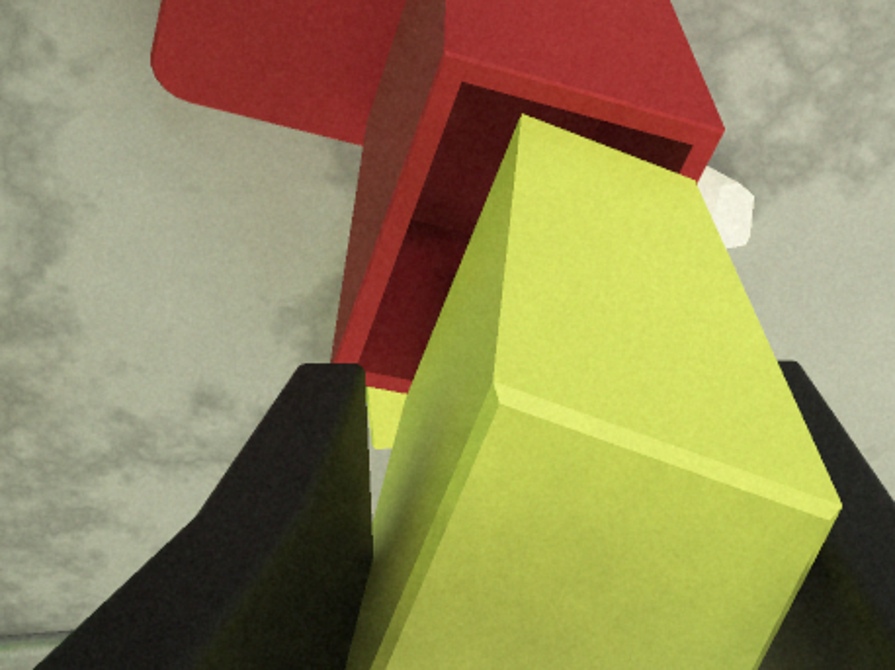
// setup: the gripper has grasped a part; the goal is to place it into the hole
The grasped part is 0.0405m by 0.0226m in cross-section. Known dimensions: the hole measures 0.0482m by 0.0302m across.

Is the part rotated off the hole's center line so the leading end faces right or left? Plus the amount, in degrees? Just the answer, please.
Right, 3°
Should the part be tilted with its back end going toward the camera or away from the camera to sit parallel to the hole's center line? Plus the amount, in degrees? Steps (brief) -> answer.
If it were straight, the part would be seen about 42° from end-on
It's seen about 24° from end-on
Its back end leans 42 - 24 = 18° toward the camera, so its leading end points away from the camera
=> Away, 18°
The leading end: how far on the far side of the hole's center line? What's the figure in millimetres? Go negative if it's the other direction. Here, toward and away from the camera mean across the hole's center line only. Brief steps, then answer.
Leading end at [546, 290], hole at [515, 263]
Gap along the axis ≈ 7.2 mm
Pushed straight in, it lands at [542, 253]
Its miss has a component of 7.3 px toward the camera
Scale that way ≈ 5.93 px/mm
Offset = 7.3 / 5.93 = 1.2 mm
=> -1.2
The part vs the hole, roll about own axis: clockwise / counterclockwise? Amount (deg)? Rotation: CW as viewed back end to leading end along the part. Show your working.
Across its leading end, its midline runs from [467, 261] to [624, 318]
Matched to the hole, that would run from [466, 264] to [625, 315]
So it's rolled about 2° clockwise
=> Clockwise, 2°
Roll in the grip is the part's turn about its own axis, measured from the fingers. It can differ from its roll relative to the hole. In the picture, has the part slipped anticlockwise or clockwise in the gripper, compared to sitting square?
clockwise
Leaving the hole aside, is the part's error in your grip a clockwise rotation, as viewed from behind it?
Yes
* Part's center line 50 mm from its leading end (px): [545, 563]
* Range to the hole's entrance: 13.5 cm
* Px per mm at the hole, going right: 7.6
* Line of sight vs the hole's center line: 40°
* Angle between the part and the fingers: 0°
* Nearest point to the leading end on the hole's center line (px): [518, 300]
